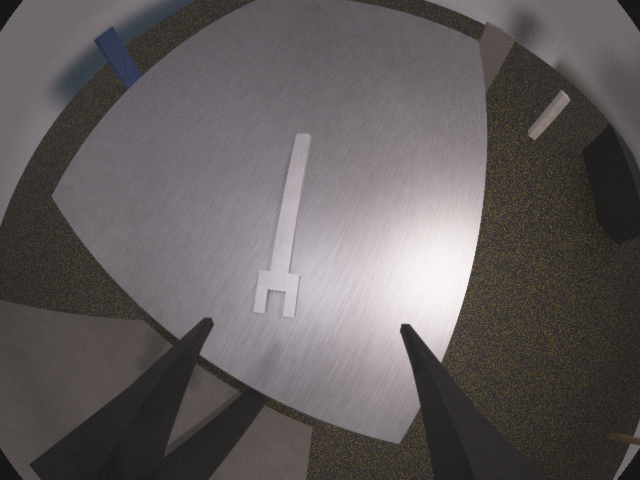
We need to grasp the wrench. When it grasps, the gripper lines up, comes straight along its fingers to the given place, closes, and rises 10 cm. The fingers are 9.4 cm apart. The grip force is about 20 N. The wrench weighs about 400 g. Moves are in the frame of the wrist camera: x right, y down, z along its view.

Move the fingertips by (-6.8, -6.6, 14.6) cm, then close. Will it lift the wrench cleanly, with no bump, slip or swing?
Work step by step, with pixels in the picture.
Open fingertips: (213, 219) and (293, 218)
Their height above the table: 0.8 cm
Way in: a finger hits the wrench at (293, 222).
Answer: No.
